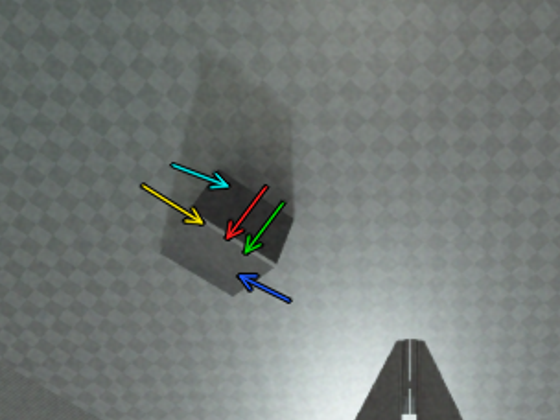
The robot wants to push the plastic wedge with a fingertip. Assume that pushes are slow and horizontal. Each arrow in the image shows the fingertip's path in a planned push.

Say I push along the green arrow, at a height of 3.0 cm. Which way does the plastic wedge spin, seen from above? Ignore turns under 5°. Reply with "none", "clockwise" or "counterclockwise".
clockwise
